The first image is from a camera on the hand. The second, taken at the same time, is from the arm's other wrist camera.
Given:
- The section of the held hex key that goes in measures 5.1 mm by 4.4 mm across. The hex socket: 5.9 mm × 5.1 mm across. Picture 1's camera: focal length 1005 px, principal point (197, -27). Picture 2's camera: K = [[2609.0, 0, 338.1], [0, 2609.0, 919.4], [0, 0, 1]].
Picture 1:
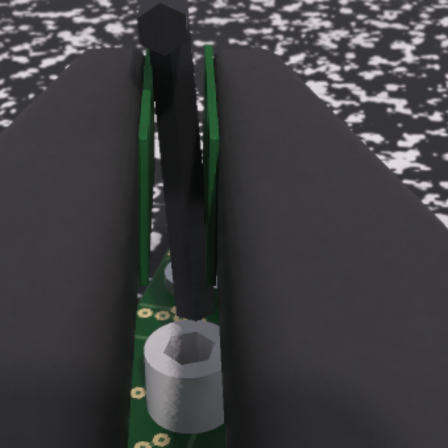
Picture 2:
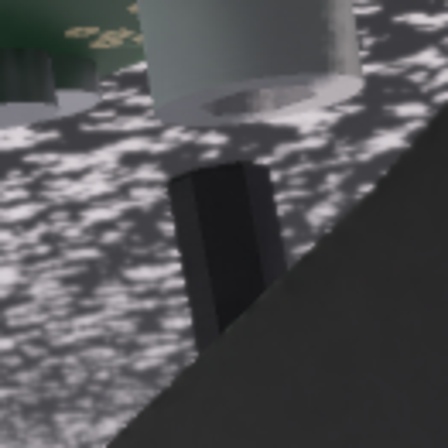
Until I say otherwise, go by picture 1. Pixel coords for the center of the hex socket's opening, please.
(189, 347)
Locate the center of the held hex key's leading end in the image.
(196, 310)
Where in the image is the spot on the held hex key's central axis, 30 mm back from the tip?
(172, 61)
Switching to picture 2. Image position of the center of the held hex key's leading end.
(216, 169)
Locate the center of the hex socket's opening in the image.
(259, 100)
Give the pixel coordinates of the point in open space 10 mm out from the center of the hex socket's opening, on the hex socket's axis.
(290, 314)
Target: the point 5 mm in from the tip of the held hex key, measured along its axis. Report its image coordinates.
(235, 274)
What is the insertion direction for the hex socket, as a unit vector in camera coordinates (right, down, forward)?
[-0.15, -0.98, -0.11]
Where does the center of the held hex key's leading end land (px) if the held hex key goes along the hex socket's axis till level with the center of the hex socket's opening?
(209, 118)
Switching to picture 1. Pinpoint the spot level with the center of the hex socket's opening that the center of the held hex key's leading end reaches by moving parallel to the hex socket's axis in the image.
(196, 328)
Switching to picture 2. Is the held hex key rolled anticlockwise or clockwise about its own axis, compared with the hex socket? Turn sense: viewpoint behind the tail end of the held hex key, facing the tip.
Anticlockwise
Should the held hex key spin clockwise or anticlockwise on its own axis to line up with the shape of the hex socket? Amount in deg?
Clockwise, 16.4°
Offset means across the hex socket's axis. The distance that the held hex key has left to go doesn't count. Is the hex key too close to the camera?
No.
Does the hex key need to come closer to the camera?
Yes.
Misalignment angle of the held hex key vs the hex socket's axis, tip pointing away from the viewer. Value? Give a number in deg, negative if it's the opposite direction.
-3.0
